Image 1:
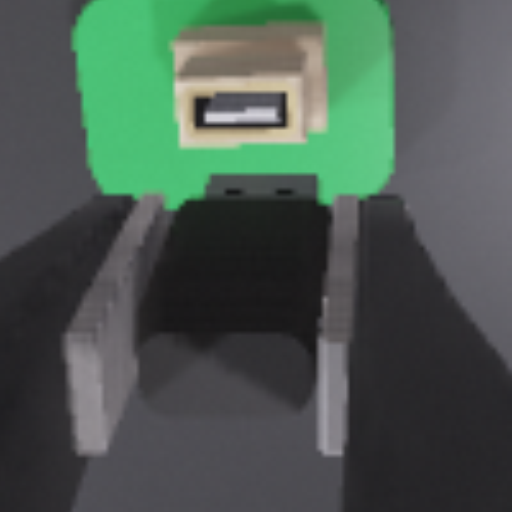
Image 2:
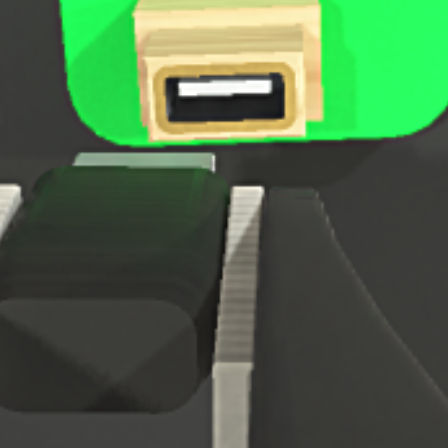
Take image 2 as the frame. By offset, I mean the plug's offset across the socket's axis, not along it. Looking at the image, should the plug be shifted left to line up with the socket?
No
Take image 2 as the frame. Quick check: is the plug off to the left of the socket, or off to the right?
It's off to the left.
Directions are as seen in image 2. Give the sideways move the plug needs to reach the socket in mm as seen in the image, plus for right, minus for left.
+6 mm
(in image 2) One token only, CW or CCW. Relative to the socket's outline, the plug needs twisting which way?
CCW
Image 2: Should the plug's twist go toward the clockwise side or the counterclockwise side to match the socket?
counterclockwise
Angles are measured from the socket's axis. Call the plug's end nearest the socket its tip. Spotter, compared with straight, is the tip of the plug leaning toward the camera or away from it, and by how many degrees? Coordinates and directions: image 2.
Away from the camera, 2°
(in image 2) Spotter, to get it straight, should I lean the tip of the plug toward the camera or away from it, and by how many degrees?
Toward the camera, 2°
